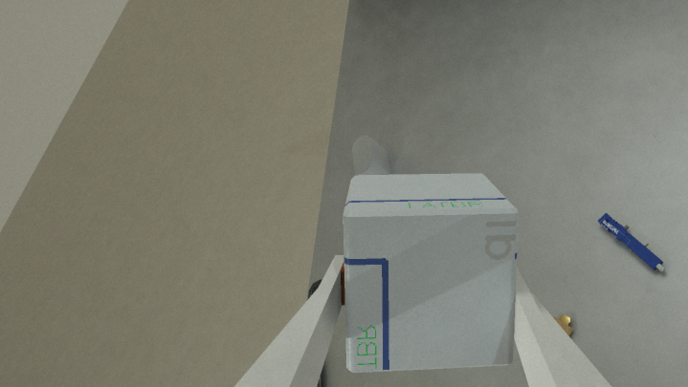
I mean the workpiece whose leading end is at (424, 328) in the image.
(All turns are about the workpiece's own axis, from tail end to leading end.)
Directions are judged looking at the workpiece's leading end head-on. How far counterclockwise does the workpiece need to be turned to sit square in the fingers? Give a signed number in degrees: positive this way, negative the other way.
5
